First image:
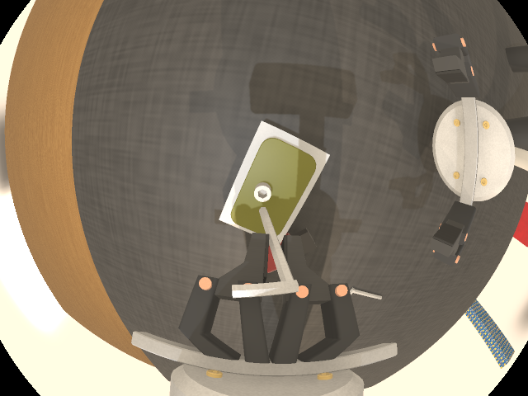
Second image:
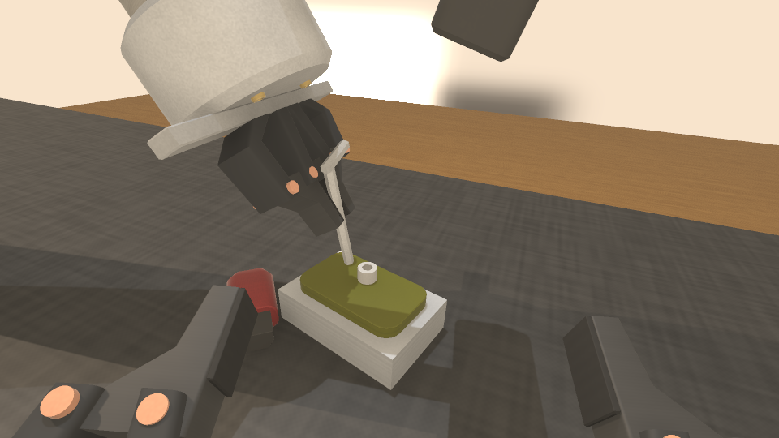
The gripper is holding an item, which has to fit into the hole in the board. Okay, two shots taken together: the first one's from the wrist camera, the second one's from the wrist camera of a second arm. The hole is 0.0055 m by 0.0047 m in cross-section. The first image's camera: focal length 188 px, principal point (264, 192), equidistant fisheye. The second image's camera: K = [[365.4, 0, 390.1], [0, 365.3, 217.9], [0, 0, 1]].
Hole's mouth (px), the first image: (262, 193)
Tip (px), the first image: (262, 210)
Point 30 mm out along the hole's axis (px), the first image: (259, 219)
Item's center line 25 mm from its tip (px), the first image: (272, 237)
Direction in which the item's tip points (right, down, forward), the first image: [-0.17, -0.40, 0.90]
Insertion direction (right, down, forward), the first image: [0.03, -0.32, 0.95]
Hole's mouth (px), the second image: (367, 267)
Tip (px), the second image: (349, 262)
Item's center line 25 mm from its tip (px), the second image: (340, 221)
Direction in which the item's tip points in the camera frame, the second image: [0.09, 0.78, 0.61]
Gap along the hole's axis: 1.6 mm
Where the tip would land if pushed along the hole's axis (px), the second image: (349, 264)
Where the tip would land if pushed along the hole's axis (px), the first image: (263, 209)
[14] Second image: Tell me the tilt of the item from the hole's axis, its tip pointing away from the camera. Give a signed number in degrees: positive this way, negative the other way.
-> +10
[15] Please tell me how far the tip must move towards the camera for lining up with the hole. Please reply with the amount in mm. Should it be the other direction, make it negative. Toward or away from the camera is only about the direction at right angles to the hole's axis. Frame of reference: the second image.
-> +2.2
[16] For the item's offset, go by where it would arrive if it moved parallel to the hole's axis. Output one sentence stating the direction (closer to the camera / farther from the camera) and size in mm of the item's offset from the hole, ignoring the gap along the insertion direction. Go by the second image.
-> The item is 2.2 mm farther from the camera.
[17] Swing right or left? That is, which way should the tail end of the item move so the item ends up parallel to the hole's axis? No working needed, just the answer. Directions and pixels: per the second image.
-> Right
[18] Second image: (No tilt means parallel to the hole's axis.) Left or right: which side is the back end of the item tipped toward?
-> Left
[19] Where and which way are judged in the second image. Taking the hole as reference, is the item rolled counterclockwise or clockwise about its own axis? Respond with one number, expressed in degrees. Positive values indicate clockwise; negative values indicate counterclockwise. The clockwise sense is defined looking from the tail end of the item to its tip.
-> -20
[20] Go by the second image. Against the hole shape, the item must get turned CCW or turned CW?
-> CW
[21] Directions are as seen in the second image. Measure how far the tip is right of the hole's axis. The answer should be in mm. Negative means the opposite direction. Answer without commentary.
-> -8.6
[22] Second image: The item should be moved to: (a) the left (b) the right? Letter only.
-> b
